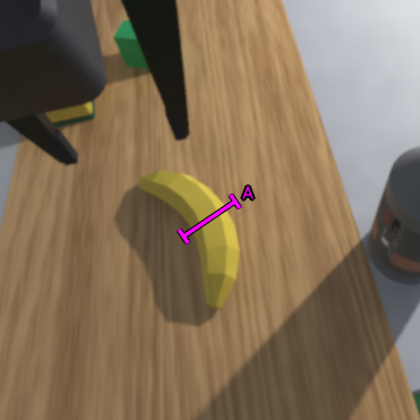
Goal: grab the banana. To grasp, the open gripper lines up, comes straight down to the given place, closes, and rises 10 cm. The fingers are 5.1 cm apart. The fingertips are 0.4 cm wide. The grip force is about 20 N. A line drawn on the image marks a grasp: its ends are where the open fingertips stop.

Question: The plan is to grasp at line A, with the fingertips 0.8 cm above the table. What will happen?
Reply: It's held firmly, and lifts cleanly.
